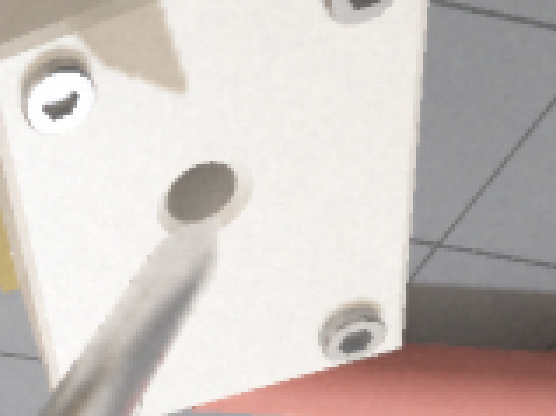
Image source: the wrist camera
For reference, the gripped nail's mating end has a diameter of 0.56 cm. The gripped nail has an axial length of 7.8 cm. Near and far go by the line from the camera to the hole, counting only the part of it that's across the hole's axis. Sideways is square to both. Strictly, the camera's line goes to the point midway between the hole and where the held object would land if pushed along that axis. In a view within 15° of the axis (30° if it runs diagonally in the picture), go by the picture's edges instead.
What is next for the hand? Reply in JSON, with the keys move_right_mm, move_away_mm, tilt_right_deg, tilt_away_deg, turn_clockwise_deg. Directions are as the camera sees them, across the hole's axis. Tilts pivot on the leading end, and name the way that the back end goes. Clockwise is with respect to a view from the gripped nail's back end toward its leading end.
{"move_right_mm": 0.1, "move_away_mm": 5.5, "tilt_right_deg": 24, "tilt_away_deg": 24, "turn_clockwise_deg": 0}
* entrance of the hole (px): (204, 199)
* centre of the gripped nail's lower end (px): (213, 219)
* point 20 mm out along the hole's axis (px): (271, 336)

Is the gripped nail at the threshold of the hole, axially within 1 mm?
no
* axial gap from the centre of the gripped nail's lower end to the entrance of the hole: 9.7 mm
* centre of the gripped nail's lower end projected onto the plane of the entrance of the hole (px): (182, 157)
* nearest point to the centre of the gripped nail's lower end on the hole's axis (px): (234, 261)
